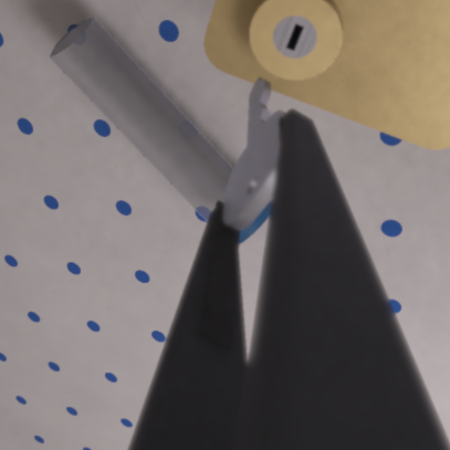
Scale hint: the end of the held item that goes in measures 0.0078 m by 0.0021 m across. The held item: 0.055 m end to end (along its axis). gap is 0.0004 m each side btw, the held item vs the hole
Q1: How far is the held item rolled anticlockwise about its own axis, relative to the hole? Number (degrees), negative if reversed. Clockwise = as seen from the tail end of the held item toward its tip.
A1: -13

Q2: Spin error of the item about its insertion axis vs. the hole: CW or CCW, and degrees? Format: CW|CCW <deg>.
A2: CW 13

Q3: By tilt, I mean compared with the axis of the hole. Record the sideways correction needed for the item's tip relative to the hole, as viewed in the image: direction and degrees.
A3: Right, 7°

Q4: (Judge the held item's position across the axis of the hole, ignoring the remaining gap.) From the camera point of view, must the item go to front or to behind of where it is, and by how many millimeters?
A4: To front, 4 mm

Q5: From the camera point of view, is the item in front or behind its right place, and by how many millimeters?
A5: Behind, 4 mm

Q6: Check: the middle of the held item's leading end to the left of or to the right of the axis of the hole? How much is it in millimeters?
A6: 7 mm left

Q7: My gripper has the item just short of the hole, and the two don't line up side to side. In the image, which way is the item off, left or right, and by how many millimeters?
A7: Left, 7 mm
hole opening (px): (294, 37)
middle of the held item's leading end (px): (260, 81)
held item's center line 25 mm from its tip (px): (259, 126)
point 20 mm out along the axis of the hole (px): (289, 63)
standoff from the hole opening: 28 mm
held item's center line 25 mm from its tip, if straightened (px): (247, 126)
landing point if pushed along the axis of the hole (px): (271, 43)
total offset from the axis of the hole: 8 mm
